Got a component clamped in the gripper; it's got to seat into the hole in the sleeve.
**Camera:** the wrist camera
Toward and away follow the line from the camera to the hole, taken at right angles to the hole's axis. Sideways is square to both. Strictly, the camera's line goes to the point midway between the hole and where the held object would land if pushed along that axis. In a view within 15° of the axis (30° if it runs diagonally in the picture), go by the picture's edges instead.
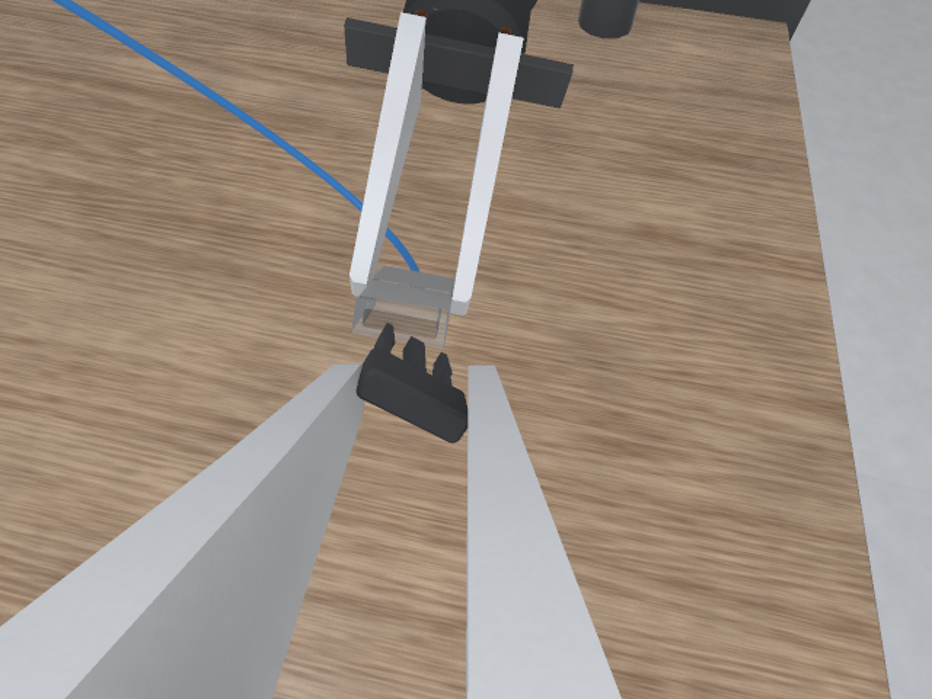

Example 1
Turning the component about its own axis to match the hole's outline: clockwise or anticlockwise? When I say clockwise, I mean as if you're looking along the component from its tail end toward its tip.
Anticlockwise

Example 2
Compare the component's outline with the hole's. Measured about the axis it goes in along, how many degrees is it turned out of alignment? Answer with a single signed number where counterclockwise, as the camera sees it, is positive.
-21 degrees

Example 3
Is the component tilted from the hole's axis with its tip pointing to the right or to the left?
Left

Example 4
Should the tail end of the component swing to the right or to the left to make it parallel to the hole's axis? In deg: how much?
Left, 6°

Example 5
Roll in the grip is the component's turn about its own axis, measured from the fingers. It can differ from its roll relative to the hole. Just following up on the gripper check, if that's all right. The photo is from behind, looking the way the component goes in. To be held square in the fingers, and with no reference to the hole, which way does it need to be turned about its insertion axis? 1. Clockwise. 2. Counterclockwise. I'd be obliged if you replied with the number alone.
2

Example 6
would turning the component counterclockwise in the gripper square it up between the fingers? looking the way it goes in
yes

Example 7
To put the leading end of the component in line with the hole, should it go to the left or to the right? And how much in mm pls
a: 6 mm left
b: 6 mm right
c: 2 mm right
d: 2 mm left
a

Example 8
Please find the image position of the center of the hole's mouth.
(400, 324)

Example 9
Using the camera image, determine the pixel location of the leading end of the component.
(413, 345)

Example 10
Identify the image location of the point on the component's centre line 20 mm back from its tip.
(414, 371)

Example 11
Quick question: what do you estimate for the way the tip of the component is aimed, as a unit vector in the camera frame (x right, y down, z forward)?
[-0.09, -0.33, 0.94]

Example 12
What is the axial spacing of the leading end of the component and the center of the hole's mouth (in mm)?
12 mm

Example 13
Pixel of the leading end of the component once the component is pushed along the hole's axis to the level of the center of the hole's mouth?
(417, 333)

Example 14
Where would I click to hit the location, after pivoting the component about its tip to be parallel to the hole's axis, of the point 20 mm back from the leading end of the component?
(406, 369)
